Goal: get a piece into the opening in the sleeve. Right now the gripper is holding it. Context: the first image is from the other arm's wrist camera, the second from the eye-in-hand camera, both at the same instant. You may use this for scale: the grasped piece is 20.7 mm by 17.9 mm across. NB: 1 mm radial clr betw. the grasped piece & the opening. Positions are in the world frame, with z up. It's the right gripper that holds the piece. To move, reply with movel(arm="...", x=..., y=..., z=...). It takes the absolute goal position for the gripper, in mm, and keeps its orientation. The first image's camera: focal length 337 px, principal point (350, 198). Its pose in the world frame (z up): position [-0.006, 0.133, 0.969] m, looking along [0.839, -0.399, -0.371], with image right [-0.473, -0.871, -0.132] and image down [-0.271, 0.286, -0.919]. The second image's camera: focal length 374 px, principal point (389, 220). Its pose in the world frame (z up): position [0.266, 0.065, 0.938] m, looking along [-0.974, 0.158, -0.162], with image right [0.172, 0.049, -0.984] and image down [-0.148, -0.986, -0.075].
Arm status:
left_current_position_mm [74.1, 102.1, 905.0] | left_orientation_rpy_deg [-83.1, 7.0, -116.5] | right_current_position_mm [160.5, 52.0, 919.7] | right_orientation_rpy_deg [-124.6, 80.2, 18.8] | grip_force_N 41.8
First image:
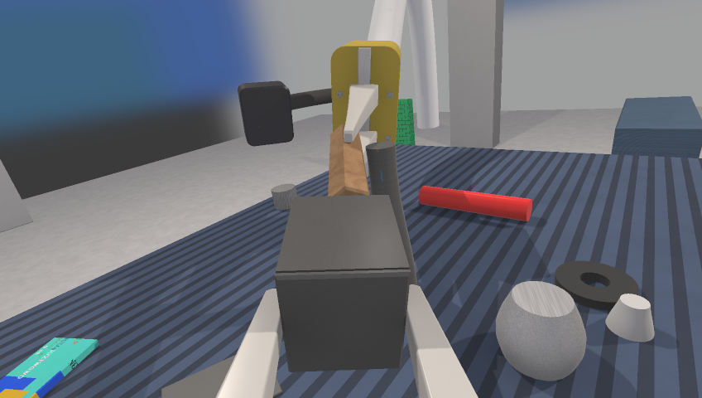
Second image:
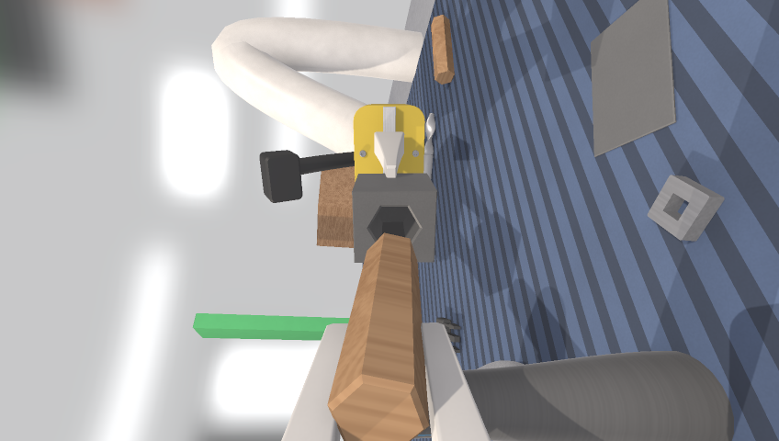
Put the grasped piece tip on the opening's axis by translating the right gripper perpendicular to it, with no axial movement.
movel(arm="right", x=162.5, y=55.6, z=918.8)
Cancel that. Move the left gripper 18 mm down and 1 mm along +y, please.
movel(arm="left", x=74.1, y=103.1, z=887.0)
